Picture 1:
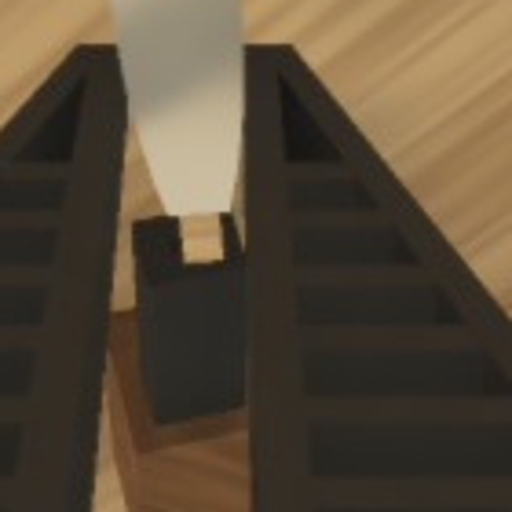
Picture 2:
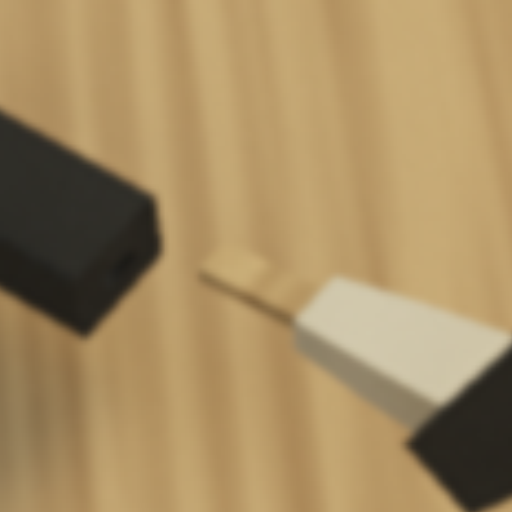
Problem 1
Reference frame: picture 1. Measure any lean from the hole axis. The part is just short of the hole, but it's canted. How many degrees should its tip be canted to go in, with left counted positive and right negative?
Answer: +3°
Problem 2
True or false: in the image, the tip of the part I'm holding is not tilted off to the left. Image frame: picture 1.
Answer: True
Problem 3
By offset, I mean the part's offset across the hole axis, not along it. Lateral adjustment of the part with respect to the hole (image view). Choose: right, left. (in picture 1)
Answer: Left
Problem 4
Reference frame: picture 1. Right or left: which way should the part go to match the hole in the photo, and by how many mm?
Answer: Left, 1.4 mm
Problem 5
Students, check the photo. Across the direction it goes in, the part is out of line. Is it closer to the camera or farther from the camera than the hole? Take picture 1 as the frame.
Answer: Closer
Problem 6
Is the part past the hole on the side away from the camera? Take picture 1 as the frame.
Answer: No
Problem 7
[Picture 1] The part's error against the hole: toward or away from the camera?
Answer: Toward
